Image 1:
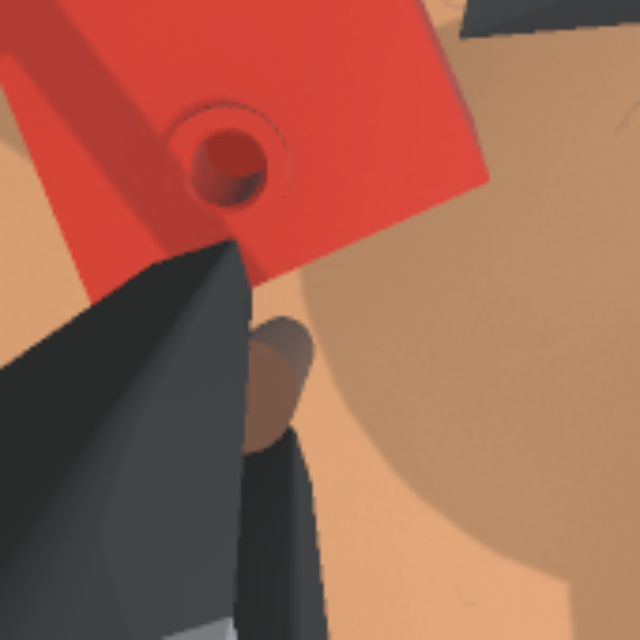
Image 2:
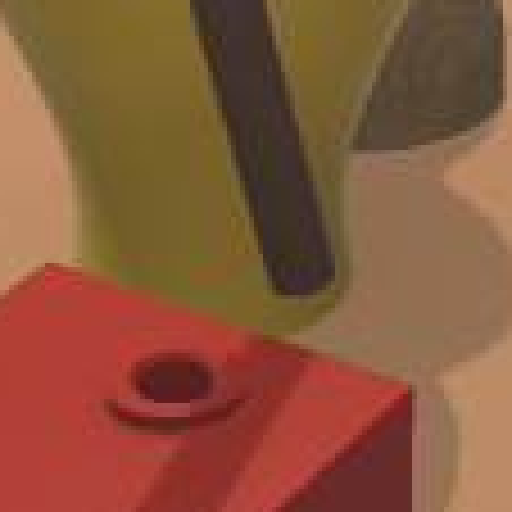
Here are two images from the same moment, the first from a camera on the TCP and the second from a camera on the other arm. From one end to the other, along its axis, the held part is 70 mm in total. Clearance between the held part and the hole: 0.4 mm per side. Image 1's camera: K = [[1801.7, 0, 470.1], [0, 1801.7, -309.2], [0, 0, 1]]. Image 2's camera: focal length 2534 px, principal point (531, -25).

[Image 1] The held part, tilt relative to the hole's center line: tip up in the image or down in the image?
down
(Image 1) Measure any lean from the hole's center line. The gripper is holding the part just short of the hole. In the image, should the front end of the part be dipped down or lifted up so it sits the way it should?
up
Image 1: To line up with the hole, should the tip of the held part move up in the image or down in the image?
up
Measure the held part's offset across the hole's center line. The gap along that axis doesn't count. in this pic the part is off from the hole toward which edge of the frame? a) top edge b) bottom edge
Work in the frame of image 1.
b
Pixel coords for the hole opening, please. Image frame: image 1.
(225, 170)
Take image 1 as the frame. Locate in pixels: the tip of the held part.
(281, 351)
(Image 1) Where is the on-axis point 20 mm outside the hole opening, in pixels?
(204, 211)
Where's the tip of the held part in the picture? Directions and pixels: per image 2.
(302, 275)
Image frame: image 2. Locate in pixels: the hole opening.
(175, 376)
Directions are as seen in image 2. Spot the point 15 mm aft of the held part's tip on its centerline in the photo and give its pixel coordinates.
(267, 147)
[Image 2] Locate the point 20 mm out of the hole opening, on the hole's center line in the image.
(169, 181)
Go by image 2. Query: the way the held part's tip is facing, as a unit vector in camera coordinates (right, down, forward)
[0.17, 0.84, 0.51]
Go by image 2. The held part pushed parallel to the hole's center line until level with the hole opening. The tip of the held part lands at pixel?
(302, 290)
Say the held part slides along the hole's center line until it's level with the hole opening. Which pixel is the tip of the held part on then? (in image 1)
(282, 346)
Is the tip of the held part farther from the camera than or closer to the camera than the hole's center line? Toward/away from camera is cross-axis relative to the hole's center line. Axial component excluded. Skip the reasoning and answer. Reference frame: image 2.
farther
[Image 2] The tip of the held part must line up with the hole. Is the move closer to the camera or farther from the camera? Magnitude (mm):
14 mm closer
